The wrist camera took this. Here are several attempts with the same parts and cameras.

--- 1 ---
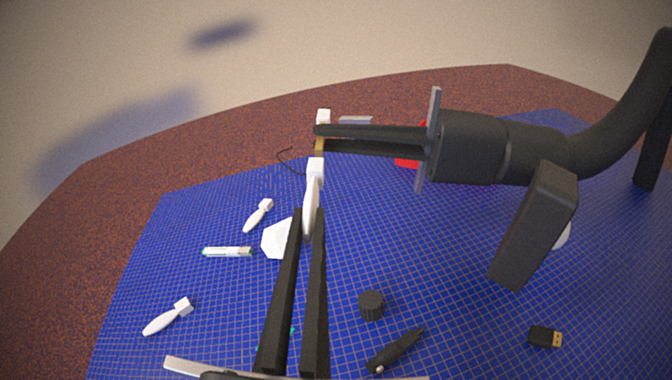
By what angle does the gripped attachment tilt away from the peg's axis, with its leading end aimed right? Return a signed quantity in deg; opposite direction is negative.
0
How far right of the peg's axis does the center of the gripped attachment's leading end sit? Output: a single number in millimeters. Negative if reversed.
0
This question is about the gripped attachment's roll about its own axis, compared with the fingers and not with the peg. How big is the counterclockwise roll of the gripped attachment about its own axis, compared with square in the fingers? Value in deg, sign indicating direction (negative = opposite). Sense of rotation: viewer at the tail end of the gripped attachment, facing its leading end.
0
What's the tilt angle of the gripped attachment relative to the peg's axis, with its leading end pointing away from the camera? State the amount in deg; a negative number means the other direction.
0
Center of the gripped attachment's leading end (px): (316, 166)
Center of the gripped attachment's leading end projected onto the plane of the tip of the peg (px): (318, 155)
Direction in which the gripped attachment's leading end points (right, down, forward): [0.02, -0.60, 0.80]
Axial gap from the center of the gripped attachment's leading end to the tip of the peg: 15 mm

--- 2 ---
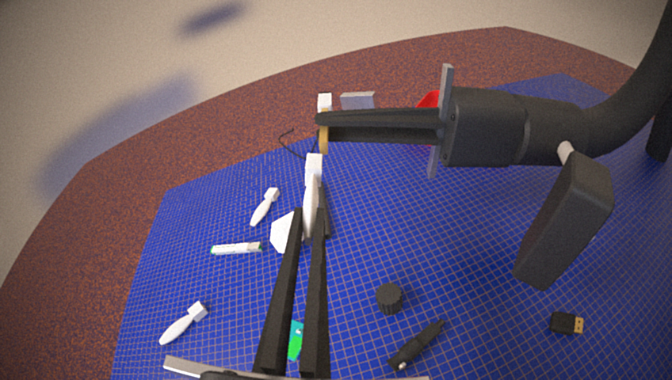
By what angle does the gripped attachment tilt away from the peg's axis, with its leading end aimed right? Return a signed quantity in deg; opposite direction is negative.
0
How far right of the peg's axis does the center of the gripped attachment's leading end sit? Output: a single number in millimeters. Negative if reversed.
-5
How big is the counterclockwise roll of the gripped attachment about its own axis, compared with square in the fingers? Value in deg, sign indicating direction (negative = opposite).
-4
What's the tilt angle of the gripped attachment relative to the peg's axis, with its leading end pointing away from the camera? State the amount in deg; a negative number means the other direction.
1
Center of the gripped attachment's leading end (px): (314, 162)
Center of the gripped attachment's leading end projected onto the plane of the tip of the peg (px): (314, 159)
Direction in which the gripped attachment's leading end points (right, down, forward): [0.00, -0.67, 0.75]
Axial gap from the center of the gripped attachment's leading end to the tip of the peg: 3 mm

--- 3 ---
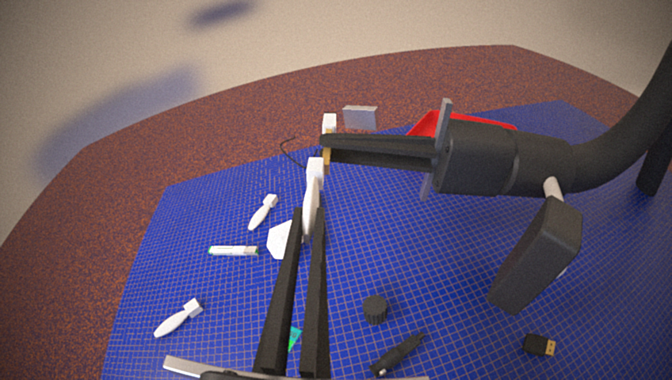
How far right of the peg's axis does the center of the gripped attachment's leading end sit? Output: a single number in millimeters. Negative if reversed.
-6
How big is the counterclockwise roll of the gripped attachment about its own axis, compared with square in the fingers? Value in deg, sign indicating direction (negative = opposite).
0
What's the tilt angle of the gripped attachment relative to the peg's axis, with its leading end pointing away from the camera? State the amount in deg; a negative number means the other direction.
5
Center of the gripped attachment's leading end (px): (316, 166)
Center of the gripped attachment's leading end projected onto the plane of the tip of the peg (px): (317, 160)
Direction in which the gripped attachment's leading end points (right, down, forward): [0.02, -0.60, 0.80]
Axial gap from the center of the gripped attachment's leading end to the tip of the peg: 7 mm

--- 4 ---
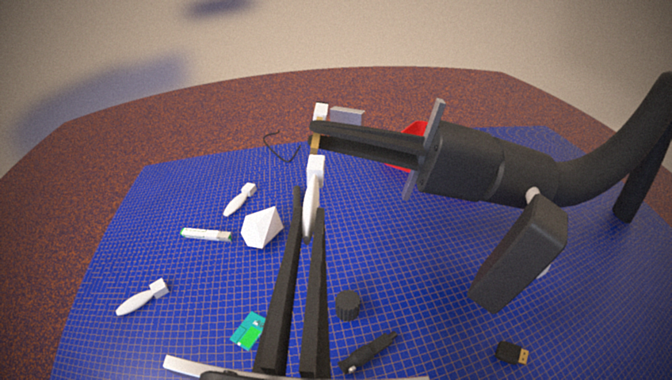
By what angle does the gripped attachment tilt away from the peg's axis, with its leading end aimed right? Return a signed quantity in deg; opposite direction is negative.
0
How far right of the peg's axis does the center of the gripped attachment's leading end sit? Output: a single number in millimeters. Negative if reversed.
4
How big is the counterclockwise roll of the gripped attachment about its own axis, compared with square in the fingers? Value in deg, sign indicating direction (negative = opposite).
-1
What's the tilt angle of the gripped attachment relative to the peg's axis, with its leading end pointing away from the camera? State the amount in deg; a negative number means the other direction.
0
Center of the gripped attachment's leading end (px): (317, 163)
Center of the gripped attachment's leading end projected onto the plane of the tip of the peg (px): (318, 154)
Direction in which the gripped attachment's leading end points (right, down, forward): [0.03, -0.64, 0.77]
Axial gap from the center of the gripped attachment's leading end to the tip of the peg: 12 mm

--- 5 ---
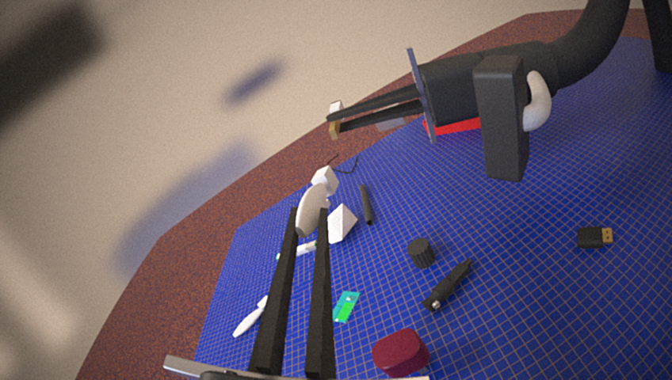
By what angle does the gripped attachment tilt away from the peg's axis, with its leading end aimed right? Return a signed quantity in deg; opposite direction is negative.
8
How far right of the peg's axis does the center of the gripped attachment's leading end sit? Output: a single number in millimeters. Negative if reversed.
1
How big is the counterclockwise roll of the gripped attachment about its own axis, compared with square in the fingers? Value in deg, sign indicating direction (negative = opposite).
31
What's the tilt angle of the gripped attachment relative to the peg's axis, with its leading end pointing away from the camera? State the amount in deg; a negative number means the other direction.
6
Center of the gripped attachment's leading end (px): (328, 176)
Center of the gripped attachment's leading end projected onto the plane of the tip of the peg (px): (334, 137)
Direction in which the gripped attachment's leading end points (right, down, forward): [0.18, -0.45, 0.87]
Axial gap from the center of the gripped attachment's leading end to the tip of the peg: 66 mm

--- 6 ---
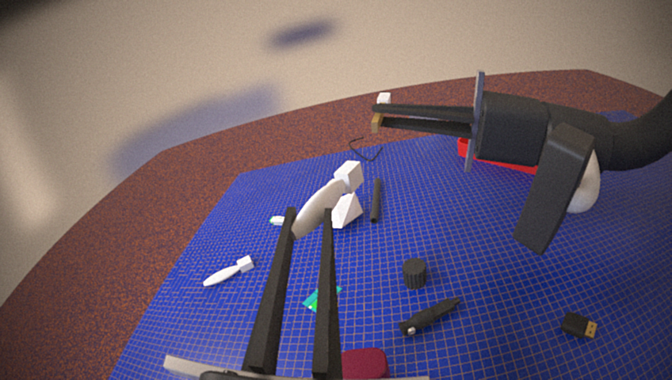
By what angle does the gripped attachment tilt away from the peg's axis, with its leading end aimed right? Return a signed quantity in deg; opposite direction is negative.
15
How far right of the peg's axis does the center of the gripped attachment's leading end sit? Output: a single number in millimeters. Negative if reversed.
-1
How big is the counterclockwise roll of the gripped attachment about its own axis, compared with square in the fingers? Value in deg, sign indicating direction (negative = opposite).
17
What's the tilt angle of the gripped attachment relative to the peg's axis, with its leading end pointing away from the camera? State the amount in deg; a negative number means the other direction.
-5
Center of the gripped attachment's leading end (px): (355, 170)
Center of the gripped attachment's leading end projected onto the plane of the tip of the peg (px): (371, 131)
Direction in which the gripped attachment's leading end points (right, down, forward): [0.52, -0.54, 0.66]
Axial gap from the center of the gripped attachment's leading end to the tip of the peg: 63 mm
